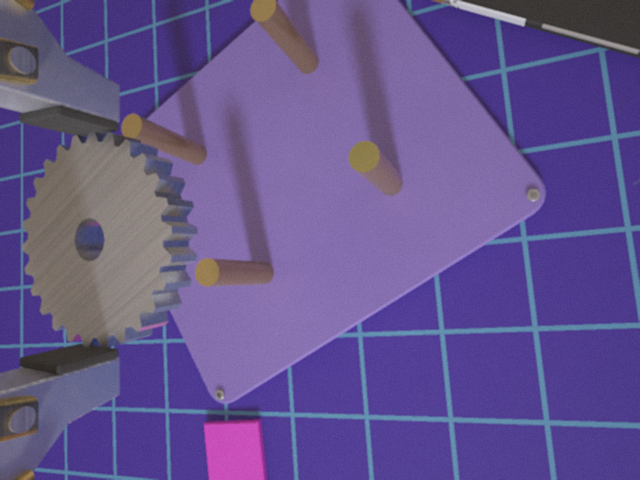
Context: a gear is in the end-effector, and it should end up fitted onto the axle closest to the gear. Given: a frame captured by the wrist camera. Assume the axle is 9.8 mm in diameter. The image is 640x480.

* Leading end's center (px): (118,239)
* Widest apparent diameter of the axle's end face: 29 px
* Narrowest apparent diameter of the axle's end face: 24 px
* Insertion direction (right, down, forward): [0.34, 0.08, 0.94]
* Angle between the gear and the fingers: 0 degrees
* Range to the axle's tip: 15.5 cm
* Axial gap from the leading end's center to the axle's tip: 42.3 mm
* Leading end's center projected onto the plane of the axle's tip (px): (214,249)

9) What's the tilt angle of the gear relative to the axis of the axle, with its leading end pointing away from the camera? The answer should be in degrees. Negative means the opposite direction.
-5

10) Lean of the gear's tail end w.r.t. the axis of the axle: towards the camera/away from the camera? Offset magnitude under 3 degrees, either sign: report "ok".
Away

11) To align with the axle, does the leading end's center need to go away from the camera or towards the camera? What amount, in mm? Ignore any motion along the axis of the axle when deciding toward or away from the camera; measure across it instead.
Away, 2.3 mm

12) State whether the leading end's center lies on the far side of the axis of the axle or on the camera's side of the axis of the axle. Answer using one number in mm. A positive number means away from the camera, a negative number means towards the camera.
-2.3

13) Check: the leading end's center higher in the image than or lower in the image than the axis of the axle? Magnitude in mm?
Higher, 7.9 mm
